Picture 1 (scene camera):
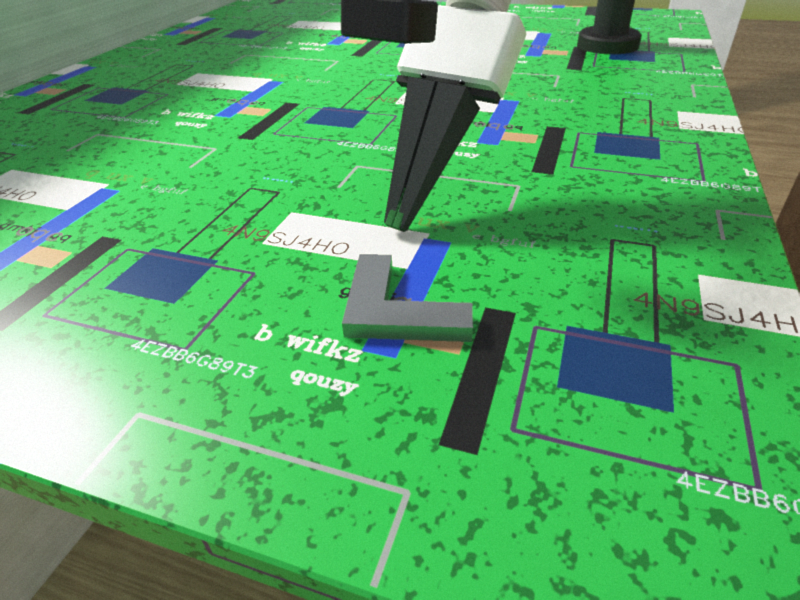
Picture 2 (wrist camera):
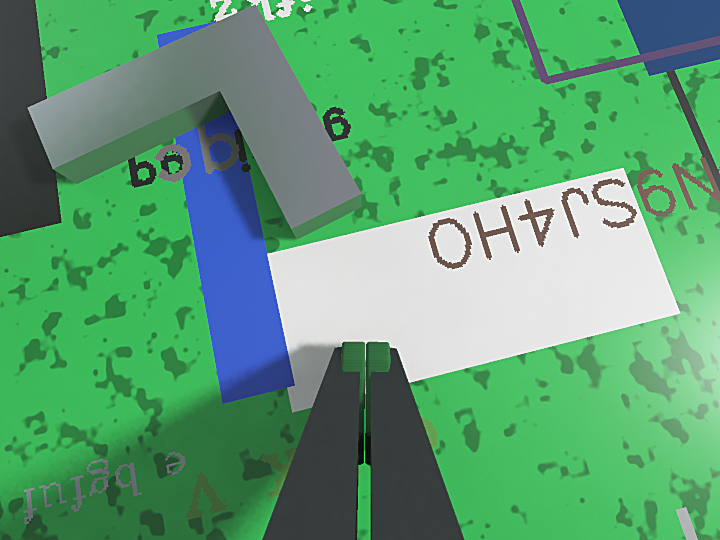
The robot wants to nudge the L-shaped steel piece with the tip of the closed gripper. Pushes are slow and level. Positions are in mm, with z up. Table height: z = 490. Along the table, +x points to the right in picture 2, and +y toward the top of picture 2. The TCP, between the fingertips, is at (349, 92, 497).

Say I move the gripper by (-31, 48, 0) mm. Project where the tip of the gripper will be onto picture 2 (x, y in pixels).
(268, 201)

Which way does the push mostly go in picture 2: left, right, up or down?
up

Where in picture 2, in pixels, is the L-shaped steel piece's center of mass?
(214, 115)

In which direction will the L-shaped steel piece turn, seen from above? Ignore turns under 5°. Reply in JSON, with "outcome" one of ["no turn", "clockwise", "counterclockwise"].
{"outcome": "no turn"}
